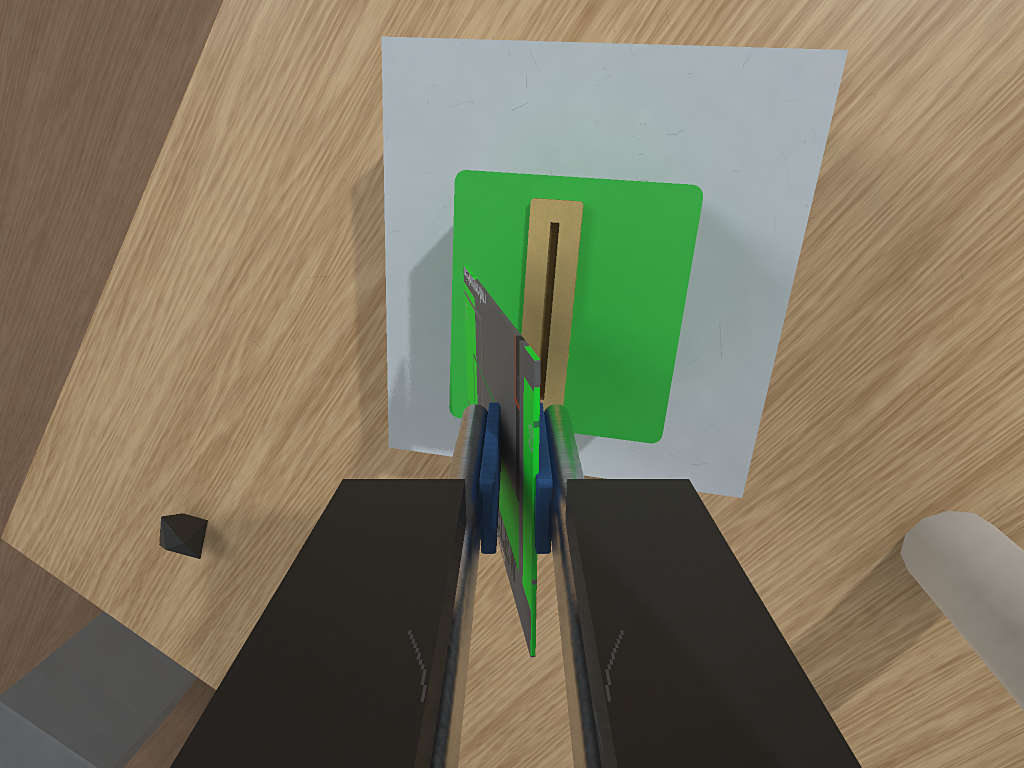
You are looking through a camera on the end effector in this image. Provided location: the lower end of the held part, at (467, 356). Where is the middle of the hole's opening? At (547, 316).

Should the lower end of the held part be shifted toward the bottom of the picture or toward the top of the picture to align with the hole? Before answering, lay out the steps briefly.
Tip at (467, 356), hole at (547, 316)
Gap along the axis ≈ 13.8 mm
Pushed straight in, it lands at (478, 344)
Its miss has a component of 31.0 px toward the bottom of the picture
Scale that way ≈ 3.09 px/mm
Offset = 31.0 / 3.09 = 10.0 mm
Final answer: Up
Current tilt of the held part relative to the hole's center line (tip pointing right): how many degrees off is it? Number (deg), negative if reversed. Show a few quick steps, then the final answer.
Tip at (467, 356)
50 mm back along its center line: (496, 427)
If it were straight, that would be at (407, 421)
The difference has a component of 83.6 px right
At about 4.52 px/mm, that's 83.6 / 4.52 = 18.5 mm
Its back end leans asin(18.5 / 50) = 22° that way, so its tip points left
Final answer: -22
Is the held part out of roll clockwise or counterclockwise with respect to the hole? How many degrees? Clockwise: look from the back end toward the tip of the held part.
Counterclockwise, 4°
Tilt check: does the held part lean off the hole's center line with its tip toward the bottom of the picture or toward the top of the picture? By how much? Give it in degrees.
Up, 2°
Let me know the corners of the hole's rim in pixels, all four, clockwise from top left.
(550, 222), (559, 222), (544, 400), (535, 399)
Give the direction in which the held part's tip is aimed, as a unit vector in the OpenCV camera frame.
[-0.20, -0.35, 0.91]
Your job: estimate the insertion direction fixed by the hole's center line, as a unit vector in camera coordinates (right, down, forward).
[0.18, -0.33, 0.93]
